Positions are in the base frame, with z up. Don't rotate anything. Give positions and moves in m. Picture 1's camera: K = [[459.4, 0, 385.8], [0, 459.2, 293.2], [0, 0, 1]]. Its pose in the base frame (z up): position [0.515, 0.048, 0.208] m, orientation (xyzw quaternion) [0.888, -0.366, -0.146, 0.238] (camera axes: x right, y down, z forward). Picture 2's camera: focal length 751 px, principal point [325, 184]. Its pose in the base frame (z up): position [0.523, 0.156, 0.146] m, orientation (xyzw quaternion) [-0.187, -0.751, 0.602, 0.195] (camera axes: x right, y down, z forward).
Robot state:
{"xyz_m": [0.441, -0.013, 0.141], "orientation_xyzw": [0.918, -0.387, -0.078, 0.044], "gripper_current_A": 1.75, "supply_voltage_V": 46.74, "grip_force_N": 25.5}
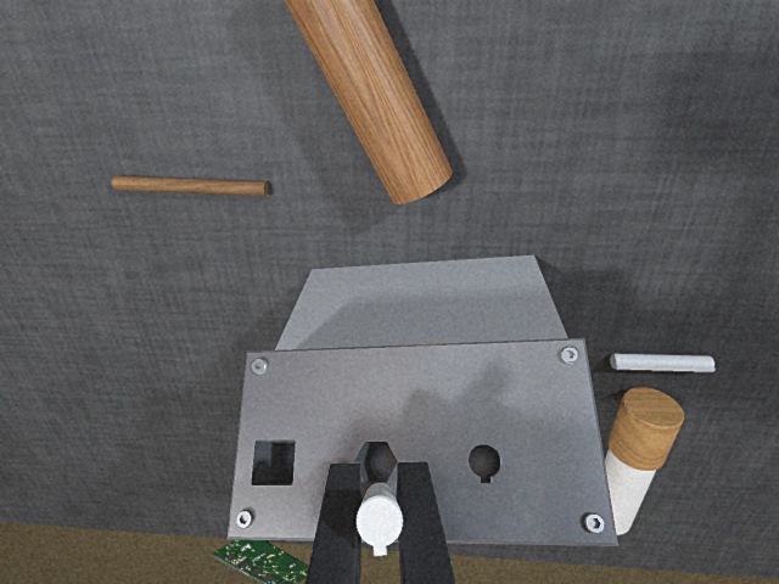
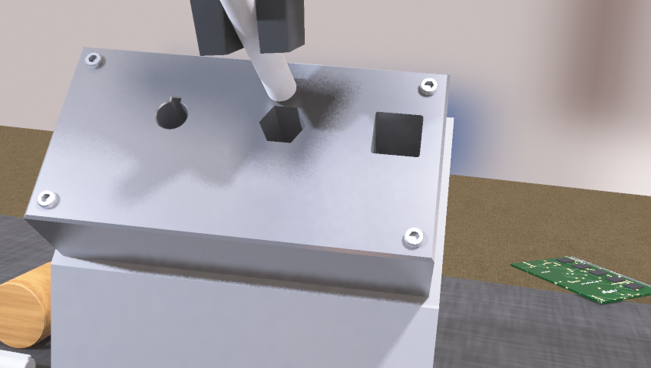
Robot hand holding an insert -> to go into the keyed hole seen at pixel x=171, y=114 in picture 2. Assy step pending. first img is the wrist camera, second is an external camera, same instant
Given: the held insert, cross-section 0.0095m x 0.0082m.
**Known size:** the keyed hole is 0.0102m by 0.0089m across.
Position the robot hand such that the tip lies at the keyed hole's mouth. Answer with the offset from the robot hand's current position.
[0.026, -0.015, -0.009]

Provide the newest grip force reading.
25.5 N

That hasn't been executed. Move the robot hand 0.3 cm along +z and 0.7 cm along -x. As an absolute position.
[0.434, -0.013, 0.144]
